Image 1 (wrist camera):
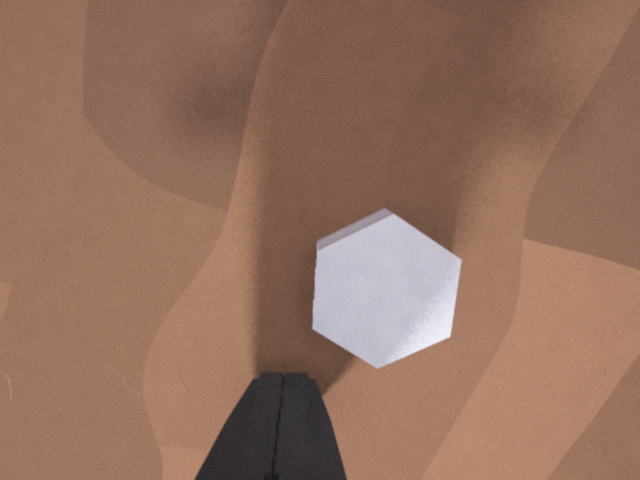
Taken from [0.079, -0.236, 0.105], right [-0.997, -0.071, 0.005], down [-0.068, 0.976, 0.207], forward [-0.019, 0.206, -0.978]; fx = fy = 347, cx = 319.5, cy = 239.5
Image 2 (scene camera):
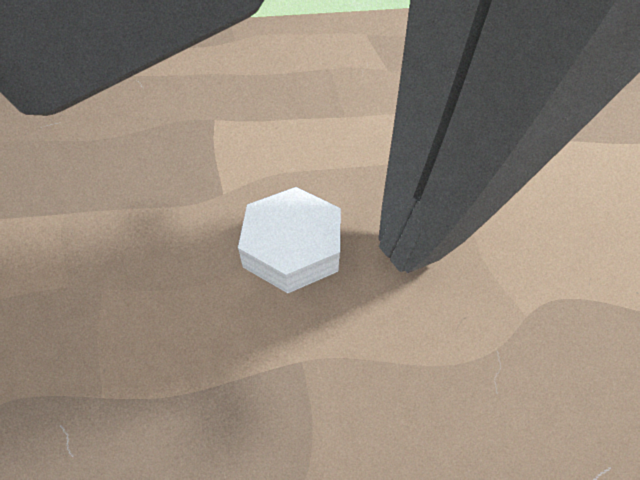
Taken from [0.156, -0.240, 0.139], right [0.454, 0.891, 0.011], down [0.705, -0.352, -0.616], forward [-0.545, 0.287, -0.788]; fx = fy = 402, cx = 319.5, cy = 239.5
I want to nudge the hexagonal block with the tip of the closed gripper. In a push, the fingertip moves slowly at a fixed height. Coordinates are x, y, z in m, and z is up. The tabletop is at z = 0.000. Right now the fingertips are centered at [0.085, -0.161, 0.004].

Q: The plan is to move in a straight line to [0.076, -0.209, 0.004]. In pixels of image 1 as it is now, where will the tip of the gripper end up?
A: [322, 256]

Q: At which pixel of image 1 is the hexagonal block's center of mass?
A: [381, 286]

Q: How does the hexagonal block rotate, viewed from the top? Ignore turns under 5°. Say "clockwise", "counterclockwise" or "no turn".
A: clockwise

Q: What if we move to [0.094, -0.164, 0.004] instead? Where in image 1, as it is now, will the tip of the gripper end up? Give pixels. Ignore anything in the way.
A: [256, 387]
